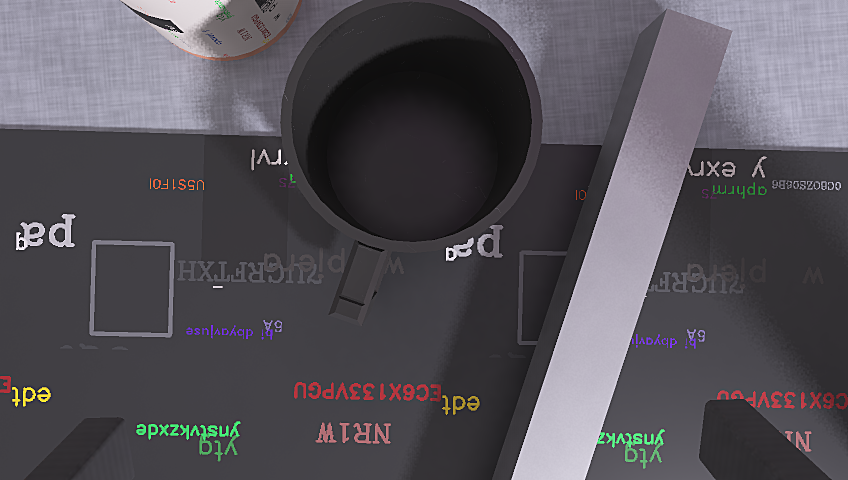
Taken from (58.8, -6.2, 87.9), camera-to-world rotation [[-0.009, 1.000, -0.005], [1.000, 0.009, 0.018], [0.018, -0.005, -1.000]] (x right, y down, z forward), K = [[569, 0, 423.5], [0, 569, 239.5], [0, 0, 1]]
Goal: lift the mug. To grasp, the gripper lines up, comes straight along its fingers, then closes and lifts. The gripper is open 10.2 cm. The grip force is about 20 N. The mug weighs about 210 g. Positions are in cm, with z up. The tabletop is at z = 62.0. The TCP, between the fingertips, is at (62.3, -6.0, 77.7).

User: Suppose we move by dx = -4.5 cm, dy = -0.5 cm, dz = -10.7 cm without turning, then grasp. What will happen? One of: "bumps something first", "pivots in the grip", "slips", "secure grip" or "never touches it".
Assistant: secure grip
